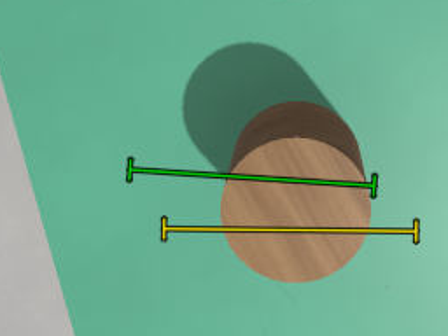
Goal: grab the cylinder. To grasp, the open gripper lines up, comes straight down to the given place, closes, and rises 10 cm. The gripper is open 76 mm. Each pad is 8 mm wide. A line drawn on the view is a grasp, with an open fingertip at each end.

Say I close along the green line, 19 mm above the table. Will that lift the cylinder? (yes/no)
yes
